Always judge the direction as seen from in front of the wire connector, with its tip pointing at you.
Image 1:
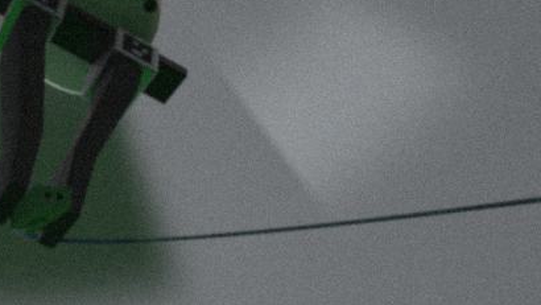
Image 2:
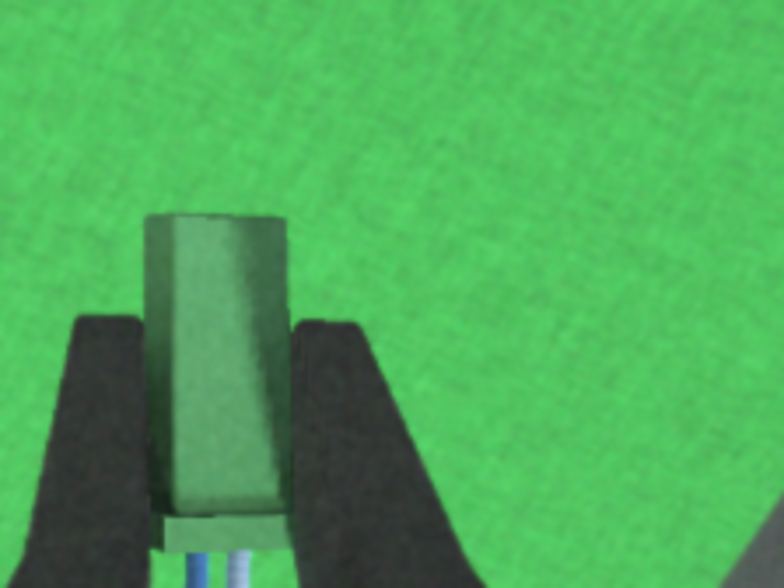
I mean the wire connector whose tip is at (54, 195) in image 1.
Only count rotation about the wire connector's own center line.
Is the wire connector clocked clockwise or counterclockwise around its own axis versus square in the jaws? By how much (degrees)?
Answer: 23° counterclockwise
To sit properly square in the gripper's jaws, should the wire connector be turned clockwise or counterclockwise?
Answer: Clockwise
